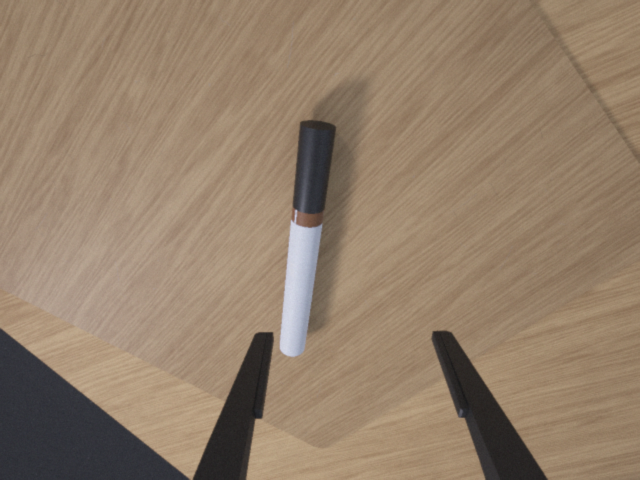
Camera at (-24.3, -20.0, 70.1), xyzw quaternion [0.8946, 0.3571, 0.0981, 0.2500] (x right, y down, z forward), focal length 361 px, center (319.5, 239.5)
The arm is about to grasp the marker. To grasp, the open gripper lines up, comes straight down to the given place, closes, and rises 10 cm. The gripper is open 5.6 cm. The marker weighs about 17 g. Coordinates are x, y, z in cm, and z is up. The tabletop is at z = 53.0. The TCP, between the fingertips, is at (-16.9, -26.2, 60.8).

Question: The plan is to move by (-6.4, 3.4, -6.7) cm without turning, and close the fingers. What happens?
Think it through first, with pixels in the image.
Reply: Open fingertips: (226, 98) and (360, 96)
Their height above the table: 1.1 cm
Way in: clear.
Between the pads: nothing. They close 0.9 cm to the side of it.
Answer: The fingers miss it, and close on air.

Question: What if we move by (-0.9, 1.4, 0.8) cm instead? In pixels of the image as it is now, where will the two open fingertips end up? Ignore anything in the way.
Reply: (279, 316) and (457, 315)

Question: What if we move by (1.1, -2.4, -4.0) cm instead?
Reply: (268, 311) and (384, 311)

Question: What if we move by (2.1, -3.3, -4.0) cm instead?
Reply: (272, 331) and (383, 330)

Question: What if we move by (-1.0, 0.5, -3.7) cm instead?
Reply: (273, 254) and (404, 252)

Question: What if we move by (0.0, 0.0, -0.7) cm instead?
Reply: (276, 321) and (426, 320)

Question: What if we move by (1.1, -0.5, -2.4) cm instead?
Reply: (292, 312) and (422, 311)

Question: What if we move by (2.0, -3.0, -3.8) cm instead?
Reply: (275, 330) and (388, 329)

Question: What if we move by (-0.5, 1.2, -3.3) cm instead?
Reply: (291, 255) and (426, 254)
